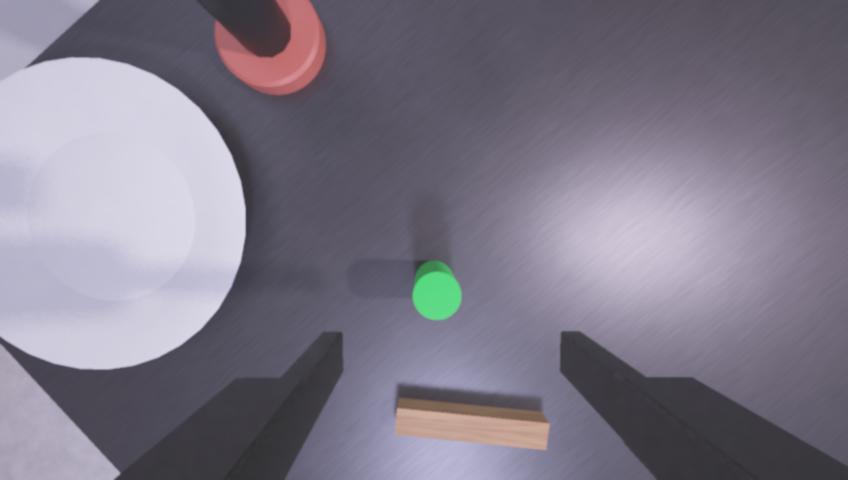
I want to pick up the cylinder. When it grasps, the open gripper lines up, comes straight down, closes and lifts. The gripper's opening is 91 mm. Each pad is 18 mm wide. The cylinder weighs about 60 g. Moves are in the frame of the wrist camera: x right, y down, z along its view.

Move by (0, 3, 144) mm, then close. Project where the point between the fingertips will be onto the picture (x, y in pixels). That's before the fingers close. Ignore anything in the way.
(436, 298)

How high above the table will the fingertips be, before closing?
25 mm

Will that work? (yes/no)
yes
